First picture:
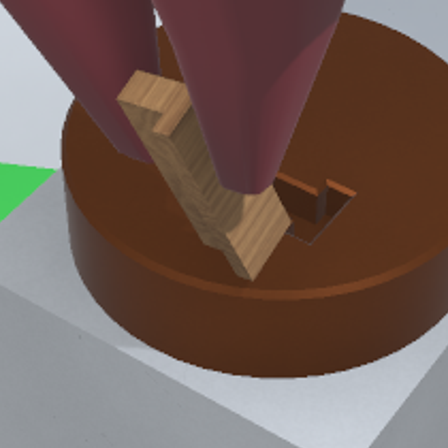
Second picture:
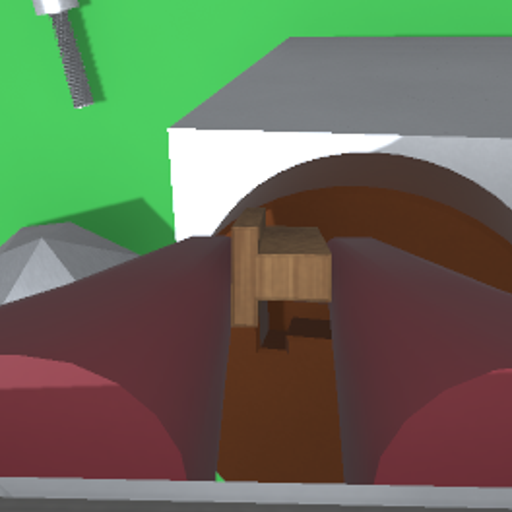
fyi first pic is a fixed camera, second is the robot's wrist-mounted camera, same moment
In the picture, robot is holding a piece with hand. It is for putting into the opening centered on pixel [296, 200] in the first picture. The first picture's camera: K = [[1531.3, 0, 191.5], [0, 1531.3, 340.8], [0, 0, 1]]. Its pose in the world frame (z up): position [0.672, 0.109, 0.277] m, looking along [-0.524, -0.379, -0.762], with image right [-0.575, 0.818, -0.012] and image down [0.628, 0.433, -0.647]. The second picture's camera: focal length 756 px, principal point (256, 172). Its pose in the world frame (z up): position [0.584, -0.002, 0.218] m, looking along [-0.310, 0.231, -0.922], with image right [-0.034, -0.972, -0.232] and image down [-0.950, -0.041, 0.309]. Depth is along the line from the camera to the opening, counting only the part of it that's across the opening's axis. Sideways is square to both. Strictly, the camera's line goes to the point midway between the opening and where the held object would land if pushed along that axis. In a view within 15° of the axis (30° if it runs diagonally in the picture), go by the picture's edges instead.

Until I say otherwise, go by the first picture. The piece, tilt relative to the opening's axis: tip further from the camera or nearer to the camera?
further
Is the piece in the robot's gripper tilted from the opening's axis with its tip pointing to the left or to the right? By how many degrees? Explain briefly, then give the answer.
Tip at (242, 242)
30 mm back along its center line: (173, 119)
If it were straight, that would be at (246, 89)
The difference has a component of 70.9 px to the left
At about 7.33 px/mm, that's 70.9 / 7.33 = 9.7 mm
Its rear end leans asin(9.7 / 30) = 19° that way, so its tip points to the right
Answer: right, 19°
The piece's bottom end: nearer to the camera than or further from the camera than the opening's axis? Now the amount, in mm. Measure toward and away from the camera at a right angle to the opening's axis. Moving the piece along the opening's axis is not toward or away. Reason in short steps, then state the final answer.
The first picture: tip at (242, 242), opening at (296, 200)
The second picture: tip at (281, 242), opening at (294, 320)
Let g be the gap along the axis, d the offset away from the first picture's camera, and s the offset to the right in the first picture
s ≈ -8.1 mm
In the first picture it looks -6.7 mm out along the axis: 0.71 g + 0.7 d + 0.02 s = -6.7
In the second picture it looks -6.3 mm across the axis (right is positive): 0.77 d - 0.63 s = -6.3
Solving: g = 5.4 mm, d = -14.8 mm
Answer: nearer, 14.8 mm
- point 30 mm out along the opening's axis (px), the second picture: (254, 429)
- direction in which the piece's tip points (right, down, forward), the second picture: [0.03, -0.02, 1.00]
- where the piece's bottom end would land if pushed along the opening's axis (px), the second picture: (288, 229)
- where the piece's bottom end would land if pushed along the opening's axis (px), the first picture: (242, 266)
